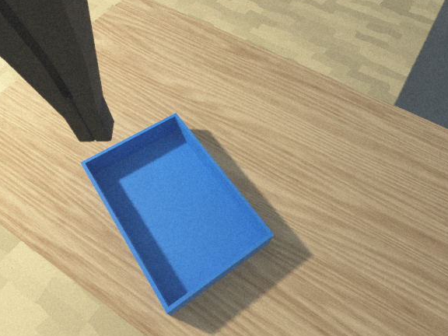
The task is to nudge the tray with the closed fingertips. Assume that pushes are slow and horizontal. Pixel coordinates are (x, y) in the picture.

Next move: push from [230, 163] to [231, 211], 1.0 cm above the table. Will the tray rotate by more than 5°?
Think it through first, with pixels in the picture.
In the picture, it goes mostly down.
The center of mass is at [174, 204].
The push's line passes right of the center of mass.
Pushing down, right of the center of mass, turns it clockwise.
Answer: Yes.
